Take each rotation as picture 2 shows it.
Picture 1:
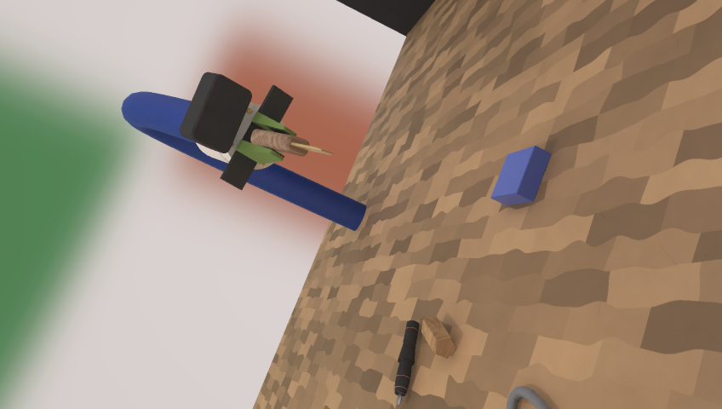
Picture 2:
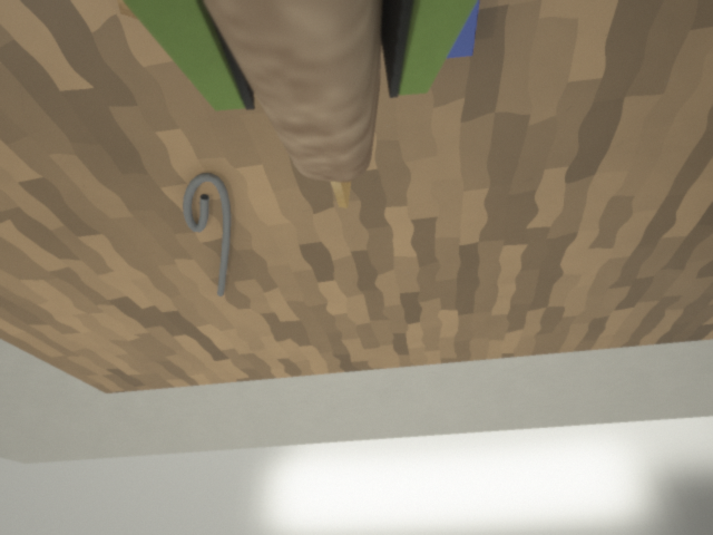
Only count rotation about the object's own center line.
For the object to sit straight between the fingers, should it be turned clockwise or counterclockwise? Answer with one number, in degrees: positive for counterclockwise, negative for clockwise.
+13
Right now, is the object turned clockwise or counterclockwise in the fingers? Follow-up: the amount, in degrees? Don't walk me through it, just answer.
clockwise, 13 deg
